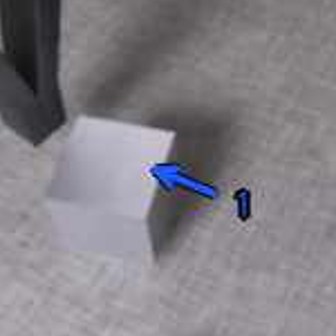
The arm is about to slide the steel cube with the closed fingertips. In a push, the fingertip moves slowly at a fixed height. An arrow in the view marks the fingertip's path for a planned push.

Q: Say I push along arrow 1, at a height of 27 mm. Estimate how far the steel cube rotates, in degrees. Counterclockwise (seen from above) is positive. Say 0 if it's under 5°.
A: 20
